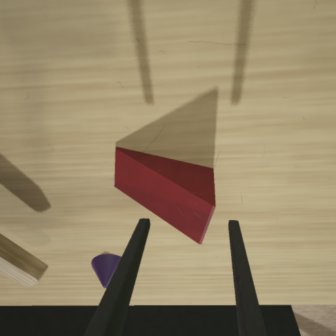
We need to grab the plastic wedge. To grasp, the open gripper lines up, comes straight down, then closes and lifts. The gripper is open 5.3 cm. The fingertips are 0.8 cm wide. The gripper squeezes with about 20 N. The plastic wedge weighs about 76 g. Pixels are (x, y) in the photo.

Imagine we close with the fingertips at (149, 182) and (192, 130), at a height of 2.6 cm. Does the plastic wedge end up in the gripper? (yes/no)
no
